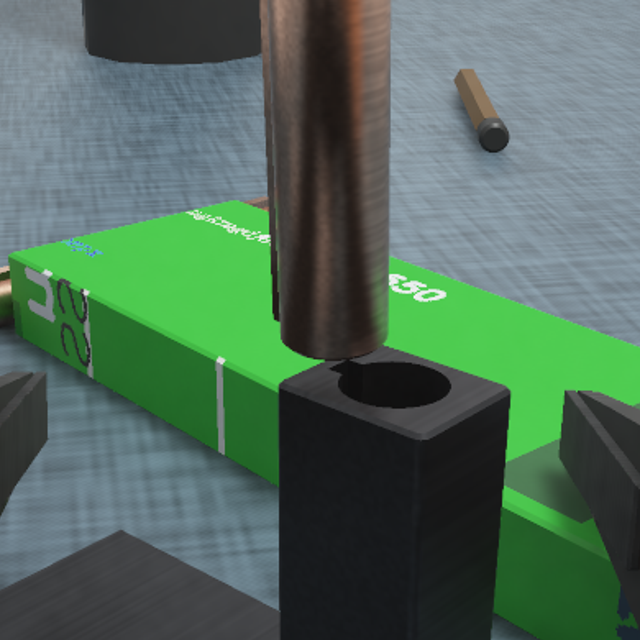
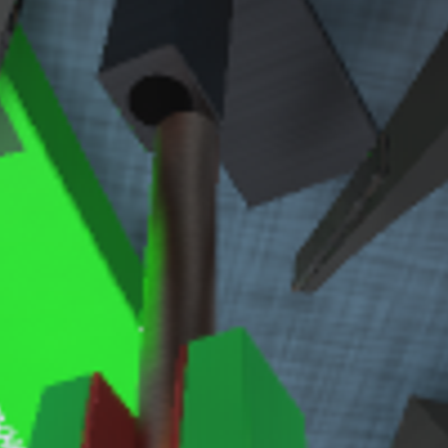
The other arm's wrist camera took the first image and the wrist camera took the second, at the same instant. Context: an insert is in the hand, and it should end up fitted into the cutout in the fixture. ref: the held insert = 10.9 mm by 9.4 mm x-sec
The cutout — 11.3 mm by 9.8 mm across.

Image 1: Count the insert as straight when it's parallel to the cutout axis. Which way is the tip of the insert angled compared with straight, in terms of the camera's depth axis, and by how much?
Away from the camera, 3°
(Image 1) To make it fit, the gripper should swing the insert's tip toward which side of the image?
Left
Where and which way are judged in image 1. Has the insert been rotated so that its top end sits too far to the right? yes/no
no
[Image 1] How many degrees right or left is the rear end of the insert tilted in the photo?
2° left.
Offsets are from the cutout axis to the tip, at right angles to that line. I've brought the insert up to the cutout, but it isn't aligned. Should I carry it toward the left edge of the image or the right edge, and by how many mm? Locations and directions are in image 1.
The right edge, 5 mm
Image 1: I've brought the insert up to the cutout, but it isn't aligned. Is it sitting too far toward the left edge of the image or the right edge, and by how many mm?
The left edge, 5 mm
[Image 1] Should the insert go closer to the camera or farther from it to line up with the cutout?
Closer
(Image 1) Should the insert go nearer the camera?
Yes
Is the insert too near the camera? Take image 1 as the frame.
No
